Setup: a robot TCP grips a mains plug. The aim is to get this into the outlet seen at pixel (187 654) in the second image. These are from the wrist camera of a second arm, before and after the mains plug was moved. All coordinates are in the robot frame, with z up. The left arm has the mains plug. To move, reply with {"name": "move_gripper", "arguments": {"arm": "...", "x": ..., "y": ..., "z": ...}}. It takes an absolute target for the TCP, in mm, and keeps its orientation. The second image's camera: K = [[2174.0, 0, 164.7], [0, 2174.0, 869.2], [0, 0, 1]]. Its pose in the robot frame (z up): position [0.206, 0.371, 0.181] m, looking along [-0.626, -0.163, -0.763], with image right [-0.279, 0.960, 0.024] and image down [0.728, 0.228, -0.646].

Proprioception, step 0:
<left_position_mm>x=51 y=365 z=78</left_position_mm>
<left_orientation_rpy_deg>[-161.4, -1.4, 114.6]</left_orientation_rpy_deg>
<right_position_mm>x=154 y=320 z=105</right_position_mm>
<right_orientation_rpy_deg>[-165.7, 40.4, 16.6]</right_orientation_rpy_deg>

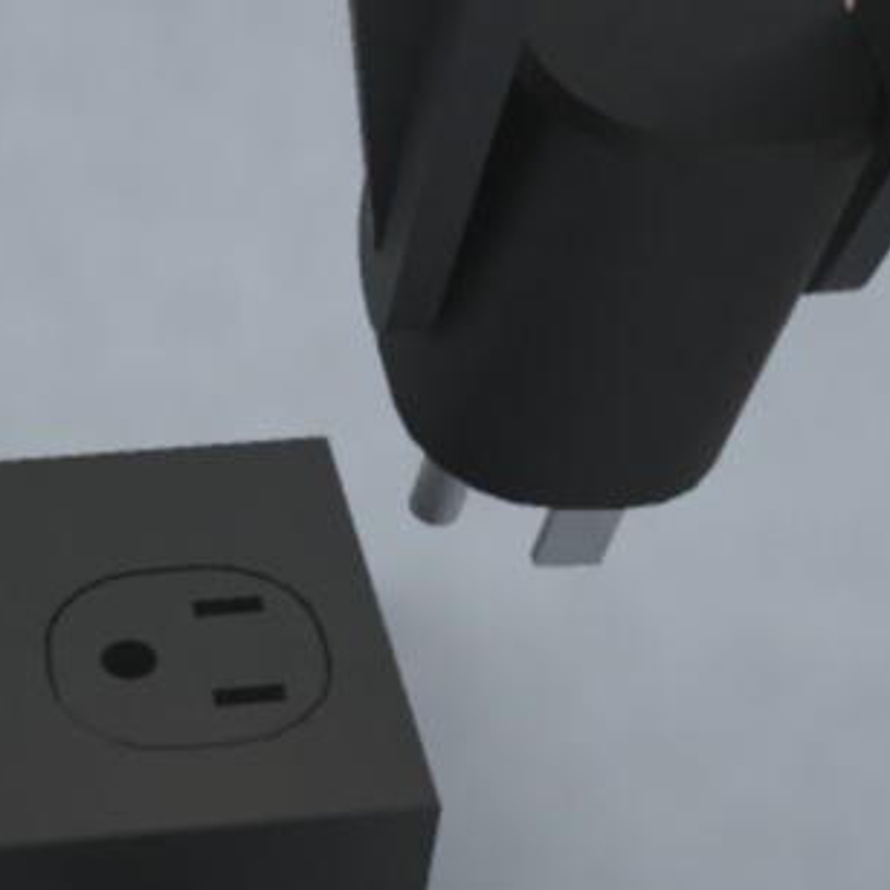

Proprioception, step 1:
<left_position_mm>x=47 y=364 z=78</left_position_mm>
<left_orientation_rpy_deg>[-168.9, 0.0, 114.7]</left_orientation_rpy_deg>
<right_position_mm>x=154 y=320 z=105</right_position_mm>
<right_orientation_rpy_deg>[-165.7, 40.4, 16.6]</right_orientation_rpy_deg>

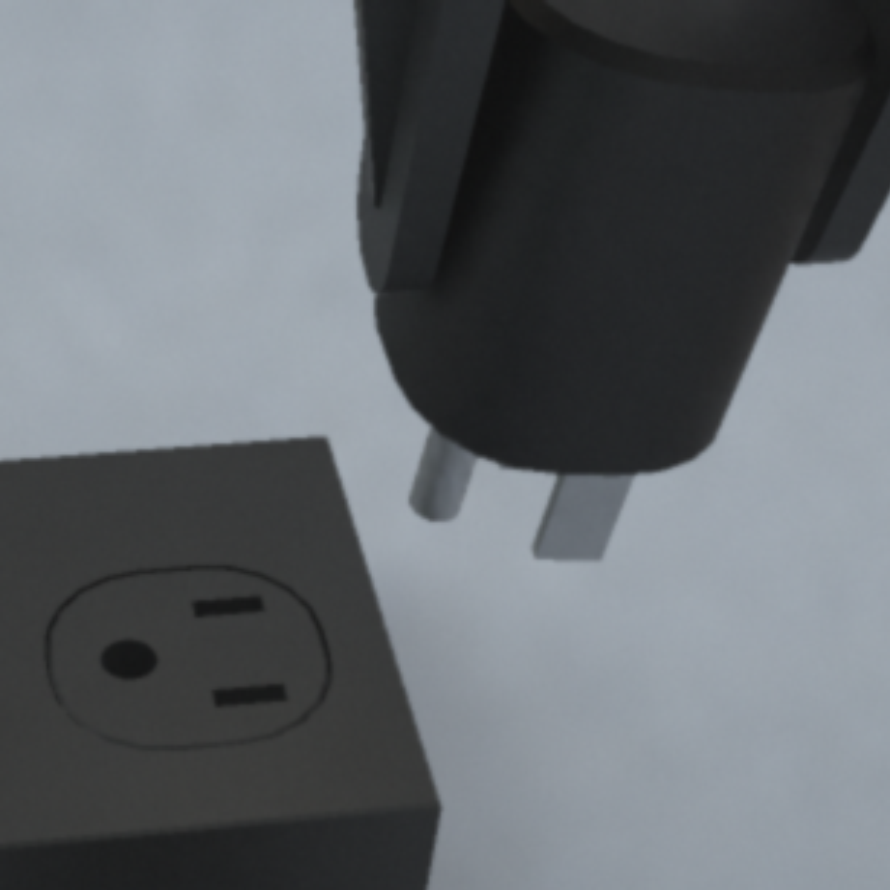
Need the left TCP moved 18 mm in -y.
{"name": "move_gripper", "arguments": {"arm": "left", "x": 47, "y": 346, "z": 78}}
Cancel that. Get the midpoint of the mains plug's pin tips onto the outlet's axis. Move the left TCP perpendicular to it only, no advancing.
{"name": "move_gripper", "arguments": {"arm": "left", "x": 53, "y": 337, "z": 78}}
